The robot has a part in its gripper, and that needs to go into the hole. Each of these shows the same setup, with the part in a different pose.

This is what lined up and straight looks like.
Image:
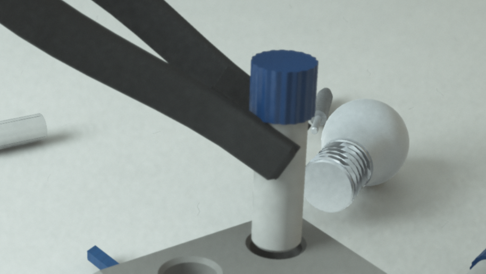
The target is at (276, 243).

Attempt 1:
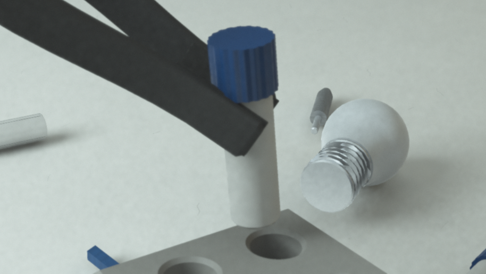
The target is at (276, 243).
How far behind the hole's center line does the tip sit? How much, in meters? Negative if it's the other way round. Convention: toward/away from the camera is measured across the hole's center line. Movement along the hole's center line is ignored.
0.0014

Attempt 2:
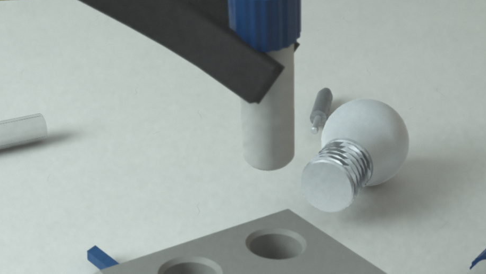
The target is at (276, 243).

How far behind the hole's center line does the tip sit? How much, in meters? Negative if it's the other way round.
0.0008

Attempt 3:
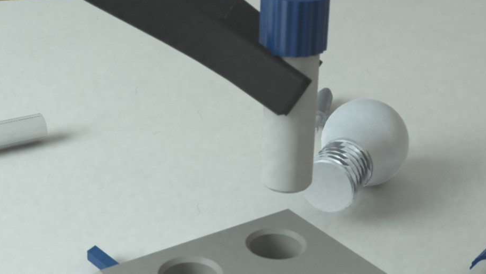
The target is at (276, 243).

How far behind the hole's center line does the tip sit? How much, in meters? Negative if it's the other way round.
-0.0004

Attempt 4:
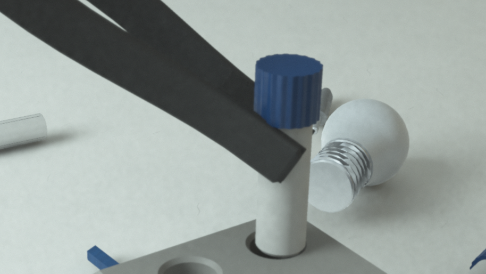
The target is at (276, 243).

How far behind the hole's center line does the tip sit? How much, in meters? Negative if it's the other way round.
-0.0013

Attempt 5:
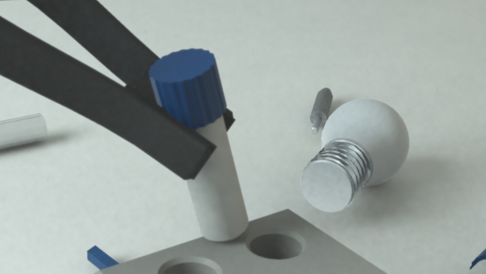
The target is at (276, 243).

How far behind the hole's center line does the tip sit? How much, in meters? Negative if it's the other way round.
0.0040

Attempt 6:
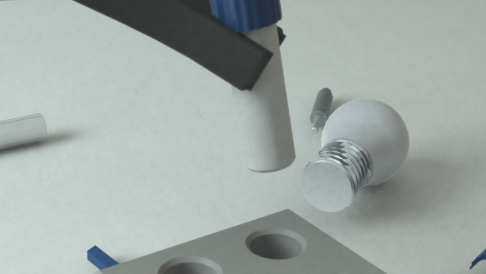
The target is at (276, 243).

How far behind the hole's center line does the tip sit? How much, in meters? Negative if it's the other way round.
-0.0023
